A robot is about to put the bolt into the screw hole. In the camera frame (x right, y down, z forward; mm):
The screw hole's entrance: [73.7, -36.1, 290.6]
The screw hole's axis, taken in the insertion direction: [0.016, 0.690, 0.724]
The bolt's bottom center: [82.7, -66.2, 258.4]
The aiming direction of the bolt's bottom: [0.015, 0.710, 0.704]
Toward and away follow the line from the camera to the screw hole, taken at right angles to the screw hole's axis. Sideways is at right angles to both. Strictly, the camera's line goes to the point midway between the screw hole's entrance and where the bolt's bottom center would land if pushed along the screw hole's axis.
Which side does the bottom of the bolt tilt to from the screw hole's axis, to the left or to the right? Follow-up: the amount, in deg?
0 degrees
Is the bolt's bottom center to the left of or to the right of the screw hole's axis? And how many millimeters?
9.3 mm right
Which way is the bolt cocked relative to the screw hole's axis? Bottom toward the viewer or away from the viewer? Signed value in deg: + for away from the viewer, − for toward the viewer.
-2
